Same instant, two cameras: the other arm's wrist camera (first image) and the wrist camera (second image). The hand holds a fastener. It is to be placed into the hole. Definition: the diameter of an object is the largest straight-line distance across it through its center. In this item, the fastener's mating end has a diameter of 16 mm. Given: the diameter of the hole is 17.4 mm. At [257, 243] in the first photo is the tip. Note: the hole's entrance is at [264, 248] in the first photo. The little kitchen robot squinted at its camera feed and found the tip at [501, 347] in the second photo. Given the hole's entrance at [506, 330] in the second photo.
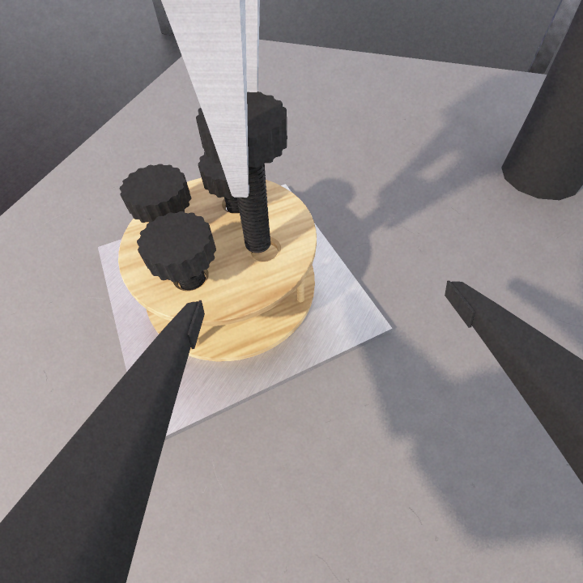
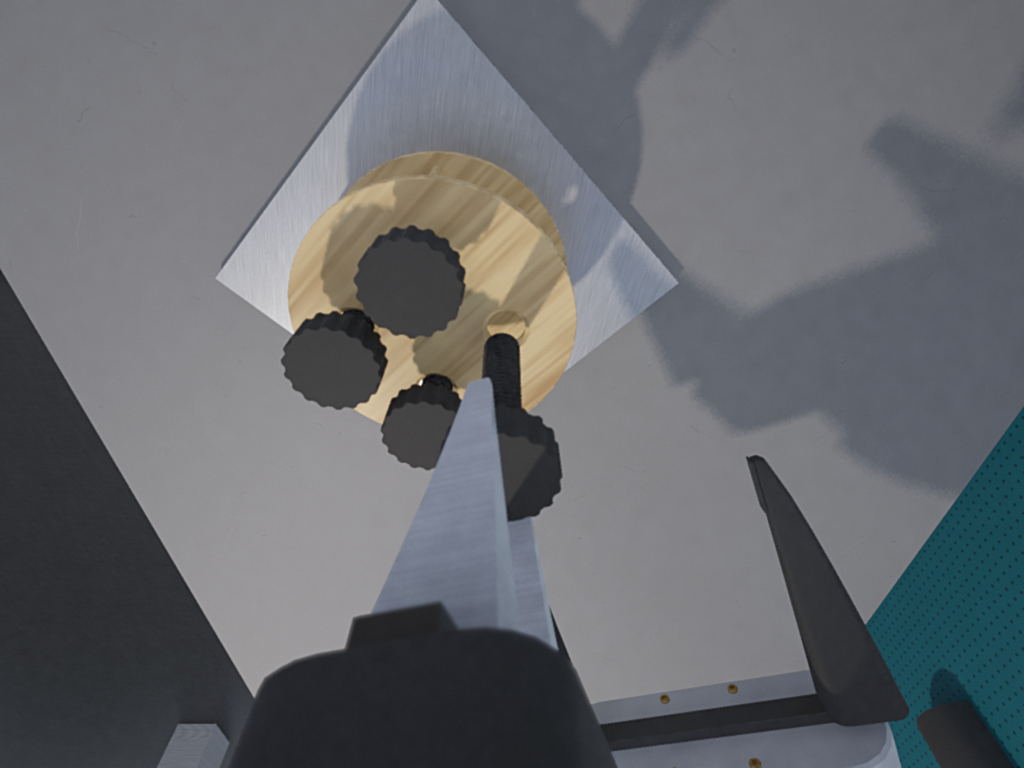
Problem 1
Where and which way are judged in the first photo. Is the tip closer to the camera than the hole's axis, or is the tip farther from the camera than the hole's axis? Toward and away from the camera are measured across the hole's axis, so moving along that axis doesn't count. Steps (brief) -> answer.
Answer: The first photo: tip at [257, 243], hole at [264, 248]
The second photo: tip at [501, 347], hole at [506, 330]
Let g be the gap along the axis, d the offset away from the first photo's camera, and s the offset to the right in the first photo
s ≈ -3.4 mm
In the first photo it looks 3.4 mm out along the axis: 0.66 g + 0.75 d + 0.01 s = 3.4
In the second photo it looks 7.6 mm out along the axis: 0.48 g - 0.76 d - 0.44 s = 7.6
Solving: g = 8.3 mm, d = -2.8 mm
Answer: Closer
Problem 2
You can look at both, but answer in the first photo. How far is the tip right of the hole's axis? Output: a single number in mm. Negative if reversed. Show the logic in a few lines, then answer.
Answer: Tip at [257, 243], hole at [264, 248]
Gap along the axis ≈ 8.3 mm
Pushed straight in, it lands at [259, 252]
Its miss has a component of 5.4 px left
Scale that way ≈ 1.6 px/mm
Offset = 5.4 / 1.6 = 3.4 mm
Answer: -3.4
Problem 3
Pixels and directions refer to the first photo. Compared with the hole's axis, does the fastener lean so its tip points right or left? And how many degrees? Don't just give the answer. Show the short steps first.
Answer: Tip at [257, 243]
50 mm back along its center line: [249, 175]
If it were straight, that would be at [247, 175]
The difference has a component of 1.8 px right
At about 2.03 px/mm, that's 1.8 / 2.03 = 0.9 mm
Its rear end leans asin(0.9 / 50) = 1° that way, so its tip points left
Answer: Left, 1°
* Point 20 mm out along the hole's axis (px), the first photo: [261, 226]
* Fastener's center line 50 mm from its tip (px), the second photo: [500, 418]
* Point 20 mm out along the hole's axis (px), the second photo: [505, 353]
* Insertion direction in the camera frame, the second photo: [0.00, -0.57, 0.82]
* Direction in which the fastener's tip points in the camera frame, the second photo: [-0.01, -0.56, 0.83]
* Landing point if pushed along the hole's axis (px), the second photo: [502, 338]
